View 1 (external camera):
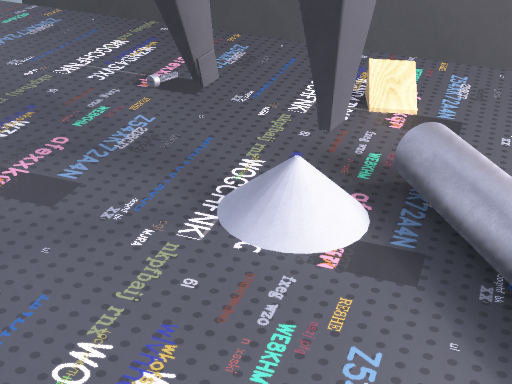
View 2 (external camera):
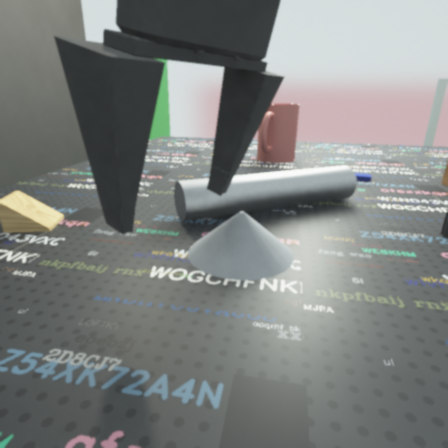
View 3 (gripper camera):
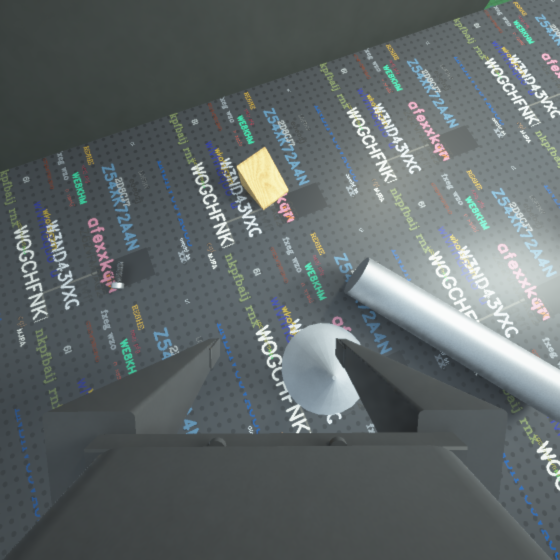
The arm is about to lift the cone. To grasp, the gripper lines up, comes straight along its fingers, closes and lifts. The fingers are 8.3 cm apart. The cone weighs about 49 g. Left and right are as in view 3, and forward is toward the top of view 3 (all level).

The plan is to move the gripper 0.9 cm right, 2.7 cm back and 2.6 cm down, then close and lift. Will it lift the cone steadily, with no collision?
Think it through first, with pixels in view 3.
Open fingertips: [238, 375] and [339, 375]
Their height above the table: 1.7 cm
Way in: a finger hits the cone at [343, 377].
Answer: No

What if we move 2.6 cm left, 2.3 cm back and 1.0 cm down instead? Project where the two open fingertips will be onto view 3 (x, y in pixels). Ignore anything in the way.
[187, 377] and [298, 377]

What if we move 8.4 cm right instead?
[337, 346] and [450, 346]
